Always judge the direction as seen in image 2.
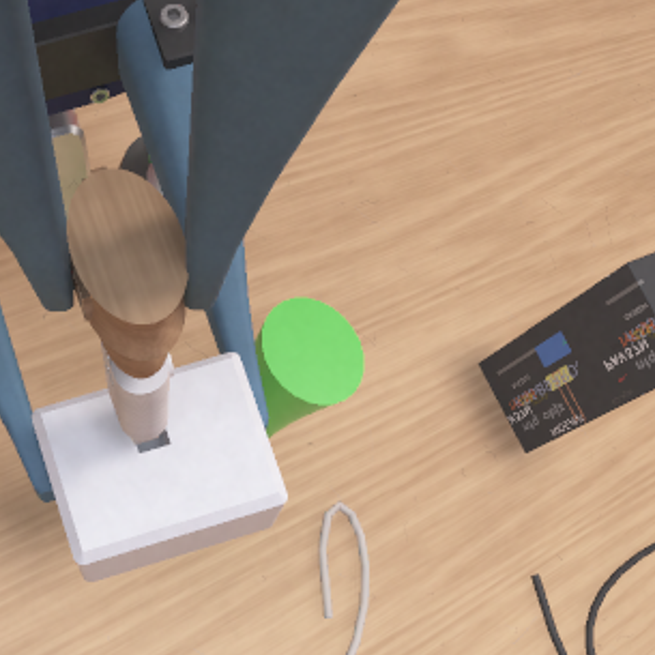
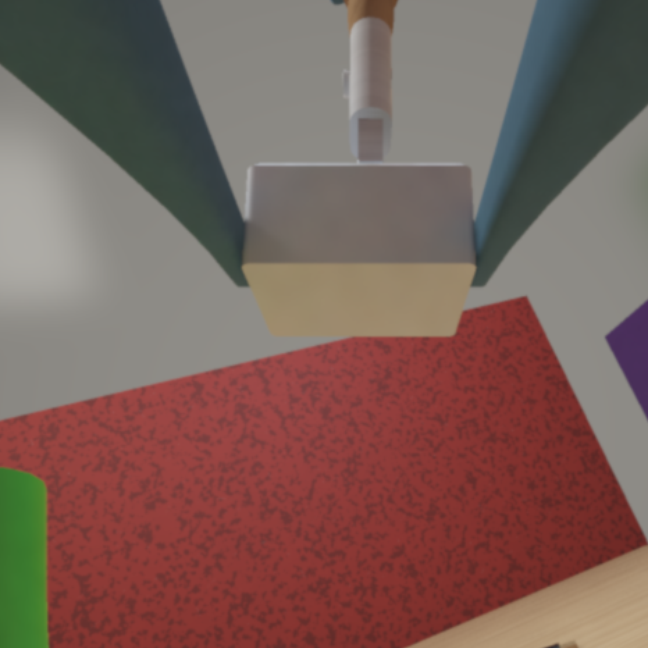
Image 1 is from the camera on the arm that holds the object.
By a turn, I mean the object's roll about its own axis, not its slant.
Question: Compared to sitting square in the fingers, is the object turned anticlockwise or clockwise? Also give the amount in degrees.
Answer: clockwise, 18°
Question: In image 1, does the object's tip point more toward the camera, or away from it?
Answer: away
